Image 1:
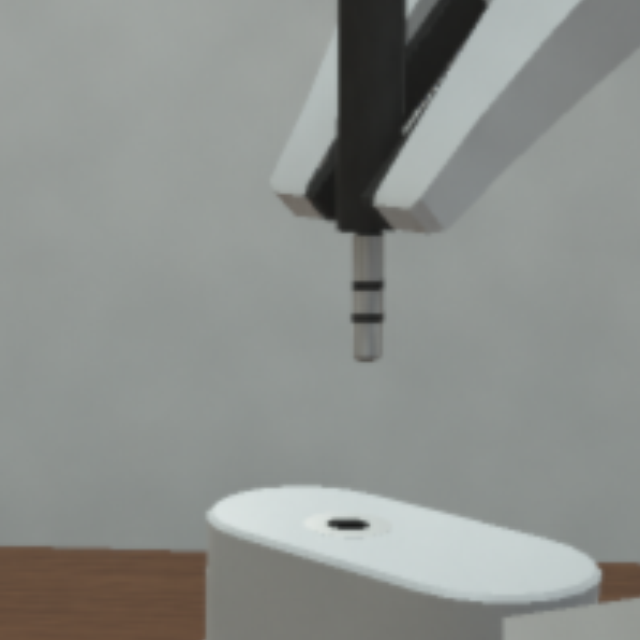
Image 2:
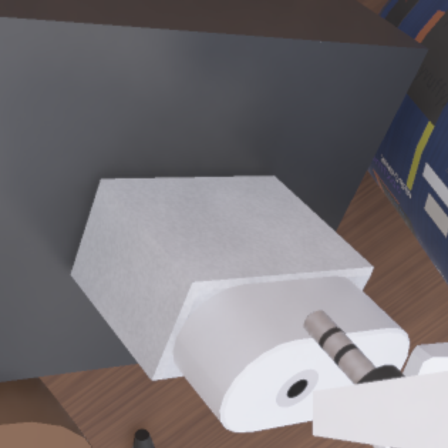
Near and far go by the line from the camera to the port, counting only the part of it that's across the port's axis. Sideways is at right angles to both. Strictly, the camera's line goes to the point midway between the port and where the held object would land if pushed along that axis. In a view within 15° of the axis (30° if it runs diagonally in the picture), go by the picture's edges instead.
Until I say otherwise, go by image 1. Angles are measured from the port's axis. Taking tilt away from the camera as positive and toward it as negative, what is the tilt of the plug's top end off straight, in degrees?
+2.9°
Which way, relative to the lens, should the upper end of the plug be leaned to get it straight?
Toward the lens
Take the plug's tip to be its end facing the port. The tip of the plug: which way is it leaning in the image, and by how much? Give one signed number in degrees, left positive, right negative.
-2.4°
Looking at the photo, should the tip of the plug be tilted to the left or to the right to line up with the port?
To the left.
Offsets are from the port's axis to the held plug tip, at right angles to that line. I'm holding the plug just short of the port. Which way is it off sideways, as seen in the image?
Right.
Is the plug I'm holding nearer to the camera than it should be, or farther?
It's farther than it should be.
